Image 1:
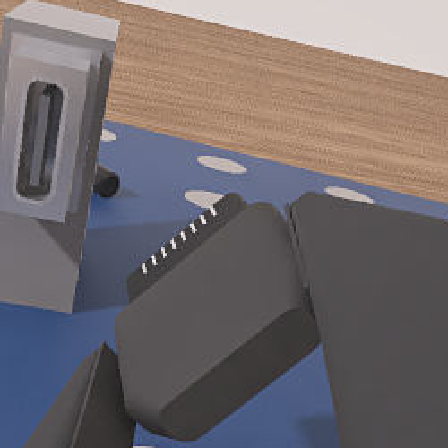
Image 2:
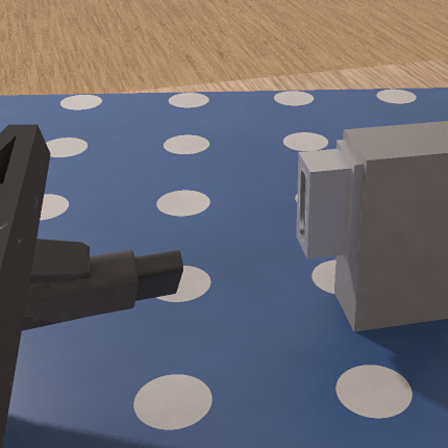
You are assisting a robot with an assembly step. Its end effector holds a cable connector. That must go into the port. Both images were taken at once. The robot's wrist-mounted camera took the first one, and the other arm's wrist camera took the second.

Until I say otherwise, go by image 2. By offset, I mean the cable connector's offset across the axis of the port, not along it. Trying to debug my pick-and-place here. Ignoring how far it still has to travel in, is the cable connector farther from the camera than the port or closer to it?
Closer
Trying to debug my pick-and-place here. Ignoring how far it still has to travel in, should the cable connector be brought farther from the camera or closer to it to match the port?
Farther
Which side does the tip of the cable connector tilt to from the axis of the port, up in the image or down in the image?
Up
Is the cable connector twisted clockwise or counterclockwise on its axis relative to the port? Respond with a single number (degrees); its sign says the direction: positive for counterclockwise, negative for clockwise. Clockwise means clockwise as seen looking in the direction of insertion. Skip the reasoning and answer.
-38
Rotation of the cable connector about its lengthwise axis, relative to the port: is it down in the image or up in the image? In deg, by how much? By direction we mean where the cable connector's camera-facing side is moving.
38° down
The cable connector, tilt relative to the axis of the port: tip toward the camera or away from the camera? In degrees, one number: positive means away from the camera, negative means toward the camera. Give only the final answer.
5
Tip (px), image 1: (188, 248)
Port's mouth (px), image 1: (39, 143)
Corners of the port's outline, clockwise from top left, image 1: (28, 78), (65, 86), (48, 202), (14, 196)
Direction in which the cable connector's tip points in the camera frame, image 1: [-0.18, -0.48, 0.86]
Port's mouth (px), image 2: (302, 206)
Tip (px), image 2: (177, 272)
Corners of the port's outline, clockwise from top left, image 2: (301, 167), (306, 177), (304, 243), (299, 232)
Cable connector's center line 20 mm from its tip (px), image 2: (102, 285)
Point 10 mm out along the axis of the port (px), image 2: (271, 209)
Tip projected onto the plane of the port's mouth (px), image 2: (327, 254)
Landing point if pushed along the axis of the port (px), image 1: (177, 172)
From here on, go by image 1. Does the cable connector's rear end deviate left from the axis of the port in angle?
No
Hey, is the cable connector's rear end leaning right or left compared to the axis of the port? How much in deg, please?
6° right
